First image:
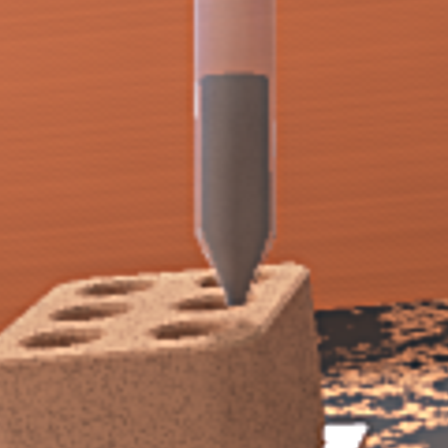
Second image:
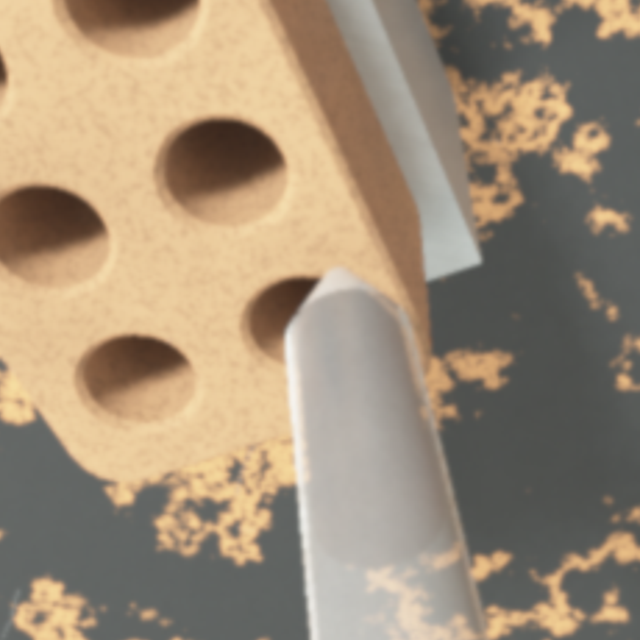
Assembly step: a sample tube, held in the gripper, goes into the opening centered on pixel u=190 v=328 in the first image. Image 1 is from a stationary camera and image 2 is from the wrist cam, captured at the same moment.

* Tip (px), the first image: [237, 304]
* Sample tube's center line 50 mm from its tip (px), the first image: [234, 97]
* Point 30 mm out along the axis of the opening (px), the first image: [176, 203]
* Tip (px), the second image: [339, 279]
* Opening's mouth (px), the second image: [305, 328]
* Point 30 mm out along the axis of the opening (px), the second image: [297, 449]
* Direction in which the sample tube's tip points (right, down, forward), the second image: [-0.15, -0.50, 0.85]
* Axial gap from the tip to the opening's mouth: 3 mm
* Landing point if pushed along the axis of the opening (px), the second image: [339, 268]
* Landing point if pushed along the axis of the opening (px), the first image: [238, 317]
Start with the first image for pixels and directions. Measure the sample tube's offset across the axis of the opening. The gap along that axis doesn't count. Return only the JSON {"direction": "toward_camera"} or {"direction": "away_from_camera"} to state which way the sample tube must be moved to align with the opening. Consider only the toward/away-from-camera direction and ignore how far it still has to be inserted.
{"direction": "toward_camera"}
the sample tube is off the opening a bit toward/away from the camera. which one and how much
away, 7 mm
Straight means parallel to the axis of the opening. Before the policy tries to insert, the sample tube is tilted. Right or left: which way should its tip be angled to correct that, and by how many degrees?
Right, 6 degrees
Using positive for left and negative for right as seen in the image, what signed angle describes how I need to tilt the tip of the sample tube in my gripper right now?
-6°
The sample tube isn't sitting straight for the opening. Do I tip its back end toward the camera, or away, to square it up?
Away
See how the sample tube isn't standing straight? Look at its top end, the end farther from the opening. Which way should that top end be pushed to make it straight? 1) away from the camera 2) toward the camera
1
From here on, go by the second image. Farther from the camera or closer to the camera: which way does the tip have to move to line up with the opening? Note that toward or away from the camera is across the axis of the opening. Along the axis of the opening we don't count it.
Farther
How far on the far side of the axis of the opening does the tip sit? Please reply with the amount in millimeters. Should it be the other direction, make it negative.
-12
